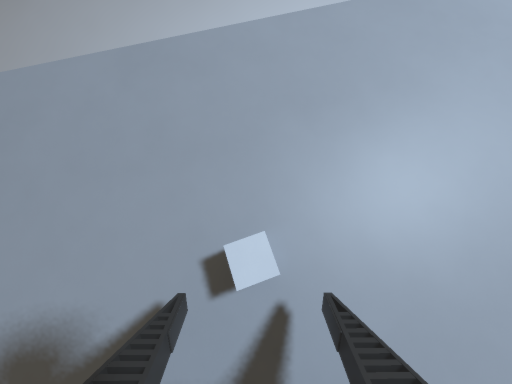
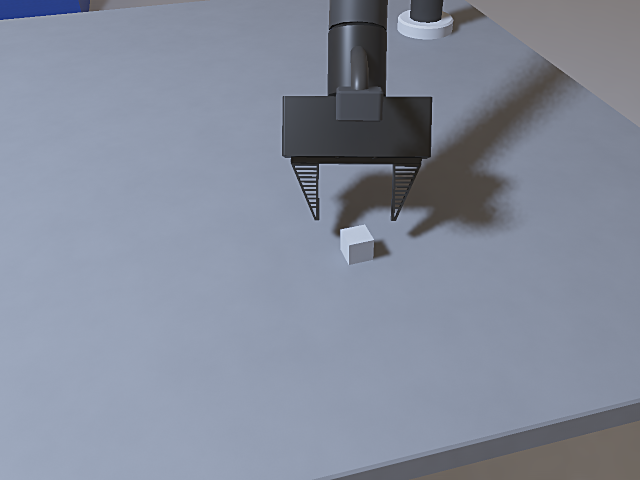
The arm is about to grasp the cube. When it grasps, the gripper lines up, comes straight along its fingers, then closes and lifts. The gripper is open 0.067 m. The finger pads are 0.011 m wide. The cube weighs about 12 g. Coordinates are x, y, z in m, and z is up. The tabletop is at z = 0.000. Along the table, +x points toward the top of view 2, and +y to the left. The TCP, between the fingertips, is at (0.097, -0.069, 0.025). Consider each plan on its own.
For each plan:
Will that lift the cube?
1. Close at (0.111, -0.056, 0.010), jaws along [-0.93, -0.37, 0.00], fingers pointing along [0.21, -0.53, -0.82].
No.
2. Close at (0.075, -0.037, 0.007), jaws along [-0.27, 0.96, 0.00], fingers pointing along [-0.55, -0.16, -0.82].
No.
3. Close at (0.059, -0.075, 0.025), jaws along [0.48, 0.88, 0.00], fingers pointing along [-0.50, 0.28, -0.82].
No.
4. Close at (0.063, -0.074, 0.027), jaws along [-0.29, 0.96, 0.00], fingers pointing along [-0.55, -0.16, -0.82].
No.
